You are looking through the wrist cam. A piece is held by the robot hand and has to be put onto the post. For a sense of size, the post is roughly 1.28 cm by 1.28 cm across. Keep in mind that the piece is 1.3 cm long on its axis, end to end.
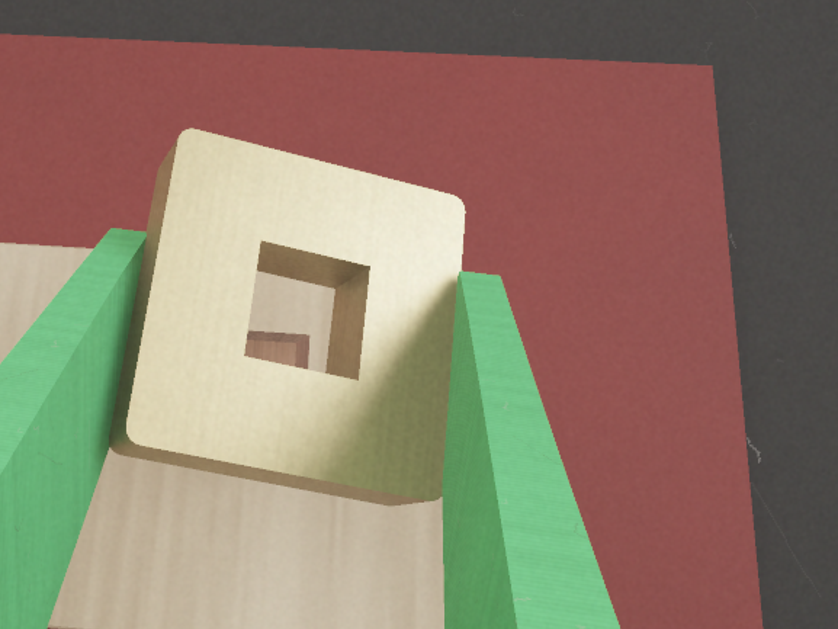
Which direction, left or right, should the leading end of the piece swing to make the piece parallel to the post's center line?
Right
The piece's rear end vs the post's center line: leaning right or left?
Right
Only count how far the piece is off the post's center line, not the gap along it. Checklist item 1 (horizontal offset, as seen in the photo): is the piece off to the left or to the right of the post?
Right
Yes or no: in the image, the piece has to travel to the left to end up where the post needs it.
Yes
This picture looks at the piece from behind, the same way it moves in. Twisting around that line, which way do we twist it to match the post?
Counterclockwise.
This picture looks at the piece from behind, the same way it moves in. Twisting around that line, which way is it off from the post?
Clockwise.
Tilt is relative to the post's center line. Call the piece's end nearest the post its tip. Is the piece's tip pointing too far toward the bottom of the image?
No
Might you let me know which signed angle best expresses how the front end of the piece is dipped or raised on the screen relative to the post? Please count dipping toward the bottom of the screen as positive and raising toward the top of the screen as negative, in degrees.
-2°
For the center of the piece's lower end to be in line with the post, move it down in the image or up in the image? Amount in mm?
2.2 mm down
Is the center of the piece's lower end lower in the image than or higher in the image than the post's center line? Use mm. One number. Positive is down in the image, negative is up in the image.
-2.2
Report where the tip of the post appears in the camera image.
[266, 369]
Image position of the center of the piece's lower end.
[277, 329]
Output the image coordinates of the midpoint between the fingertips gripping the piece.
[297, 300]
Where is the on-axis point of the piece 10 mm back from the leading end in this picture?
[301, 314]
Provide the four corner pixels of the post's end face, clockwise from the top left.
[240, 339], [296, 343], [292, 399], [235, 395]
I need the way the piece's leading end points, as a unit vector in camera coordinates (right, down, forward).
[-0.27, 0.32, 0.91]
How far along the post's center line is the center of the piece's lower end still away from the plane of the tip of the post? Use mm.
Can't tell exactly from nearly end-on: roughly 2 to 19 mm. A side view would help.
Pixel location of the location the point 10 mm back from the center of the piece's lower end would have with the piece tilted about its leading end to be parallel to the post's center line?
[276, 311]
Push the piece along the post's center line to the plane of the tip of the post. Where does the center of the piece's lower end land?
[279, 355]
